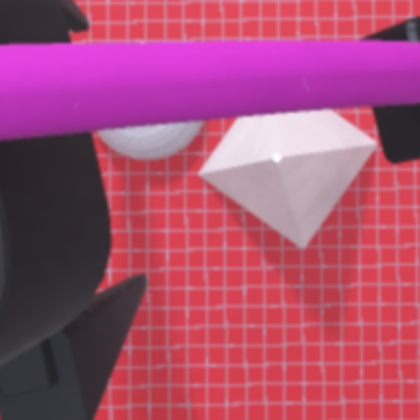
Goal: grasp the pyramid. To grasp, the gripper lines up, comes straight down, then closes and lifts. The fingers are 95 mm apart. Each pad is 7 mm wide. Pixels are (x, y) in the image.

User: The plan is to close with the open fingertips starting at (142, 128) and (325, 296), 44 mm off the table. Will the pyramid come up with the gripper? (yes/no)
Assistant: no
